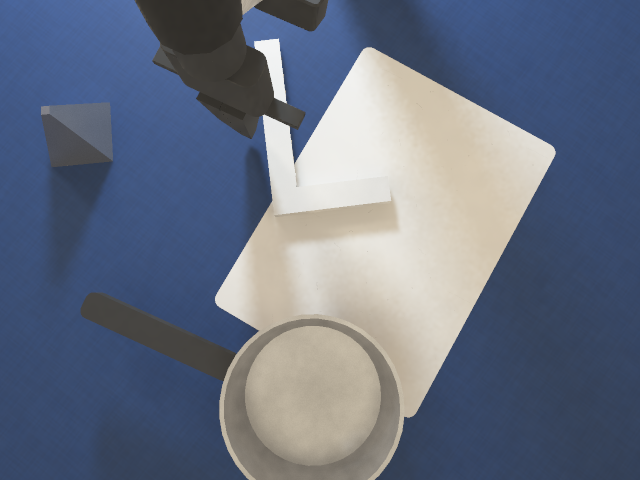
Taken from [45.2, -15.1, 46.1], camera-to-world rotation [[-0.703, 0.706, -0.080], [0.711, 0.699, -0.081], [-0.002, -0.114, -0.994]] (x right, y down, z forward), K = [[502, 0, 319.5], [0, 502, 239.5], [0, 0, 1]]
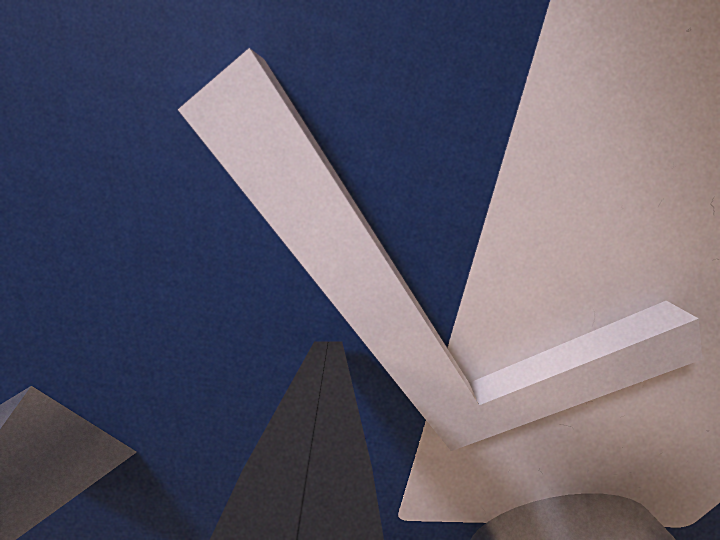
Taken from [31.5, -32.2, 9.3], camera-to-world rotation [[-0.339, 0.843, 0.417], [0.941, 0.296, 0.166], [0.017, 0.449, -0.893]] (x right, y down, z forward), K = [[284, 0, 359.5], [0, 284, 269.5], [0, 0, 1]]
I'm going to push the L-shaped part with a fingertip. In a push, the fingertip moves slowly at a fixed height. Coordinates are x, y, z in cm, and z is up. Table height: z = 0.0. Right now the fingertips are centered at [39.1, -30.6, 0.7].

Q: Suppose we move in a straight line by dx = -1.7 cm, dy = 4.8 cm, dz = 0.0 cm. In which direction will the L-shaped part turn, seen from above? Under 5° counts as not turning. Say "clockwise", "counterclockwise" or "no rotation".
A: no rotation

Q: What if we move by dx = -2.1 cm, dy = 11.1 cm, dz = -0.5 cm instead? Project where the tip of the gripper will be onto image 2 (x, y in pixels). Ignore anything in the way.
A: [583, 368]
